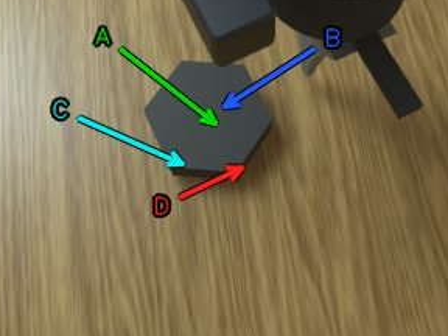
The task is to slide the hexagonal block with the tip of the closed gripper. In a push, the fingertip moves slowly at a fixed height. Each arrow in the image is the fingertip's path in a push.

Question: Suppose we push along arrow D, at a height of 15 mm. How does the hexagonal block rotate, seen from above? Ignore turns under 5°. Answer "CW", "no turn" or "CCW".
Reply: CCW
